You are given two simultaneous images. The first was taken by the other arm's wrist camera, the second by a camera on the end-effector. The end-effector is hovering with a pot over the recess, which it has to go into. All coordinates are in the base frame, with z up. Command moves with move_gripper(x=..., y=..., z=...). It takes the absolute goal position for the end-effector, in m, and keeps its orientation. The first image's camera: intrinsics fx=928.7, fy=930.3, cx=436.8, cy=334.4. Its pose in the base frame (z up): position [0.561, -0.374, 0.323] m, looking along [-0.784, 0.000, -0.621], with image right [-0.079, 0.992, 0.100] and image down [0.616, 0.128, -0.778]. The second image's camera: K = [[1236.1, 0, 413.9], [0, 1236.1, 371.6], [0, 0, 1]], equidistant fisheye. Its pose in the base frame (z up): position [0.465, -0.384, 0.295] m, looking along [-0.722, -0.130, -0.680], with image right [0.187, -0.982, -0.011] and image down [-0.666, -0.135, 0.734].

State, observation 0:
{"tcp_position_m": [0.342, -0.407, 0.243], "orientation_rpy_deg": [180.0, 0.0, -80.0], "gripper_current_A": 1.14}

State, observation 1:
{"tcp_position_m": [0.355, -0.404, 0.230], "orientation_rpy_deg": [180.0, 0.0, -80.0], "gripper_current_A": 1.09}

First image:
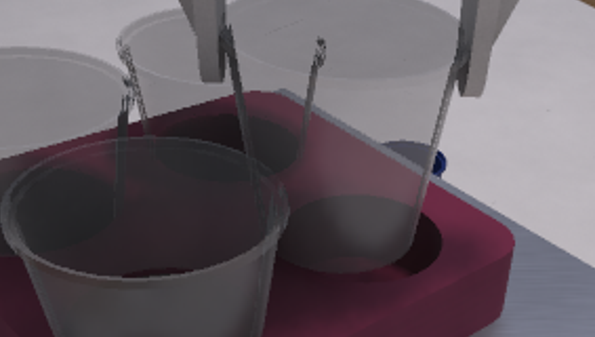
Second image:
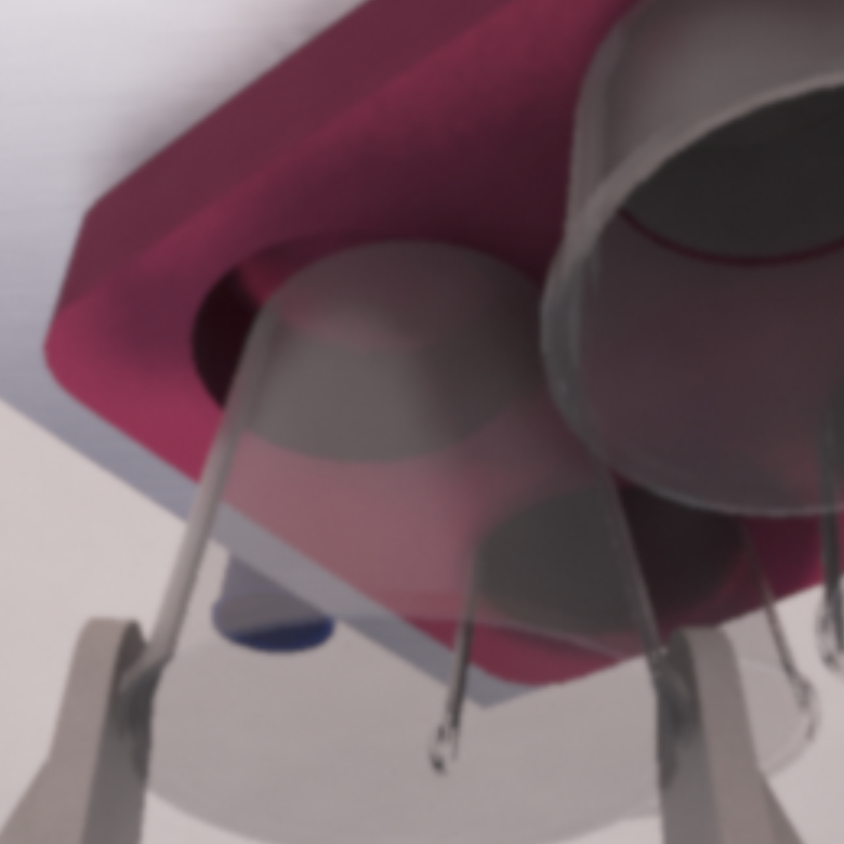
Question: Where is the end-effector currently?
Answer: [0.355, -0.404, 0.230]
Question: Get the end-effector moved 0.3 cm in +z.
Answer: move_gripper(x=0.355, y=-0.404, z=0.233)
